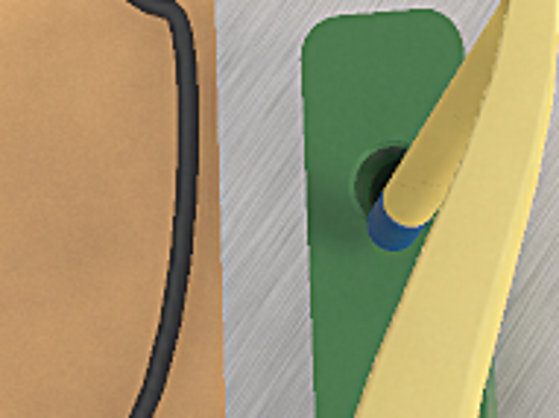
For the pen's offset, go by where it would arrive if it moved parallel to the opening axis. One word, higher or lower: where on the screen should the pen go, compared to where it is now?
higher
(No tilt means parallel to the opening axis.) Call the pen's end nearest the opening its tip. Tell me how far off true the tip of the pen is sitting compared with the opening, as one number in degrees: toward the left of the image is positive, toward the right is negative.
18°
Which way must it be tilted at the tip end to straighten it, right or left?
right
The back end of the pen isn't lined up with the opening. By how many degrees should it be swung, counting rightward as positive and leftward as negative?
-18°
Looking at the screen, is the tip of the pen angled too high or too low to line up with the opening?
Too low
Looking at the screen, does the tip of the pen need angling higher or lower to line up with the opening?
Higher
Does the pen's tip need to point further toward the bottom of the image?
No
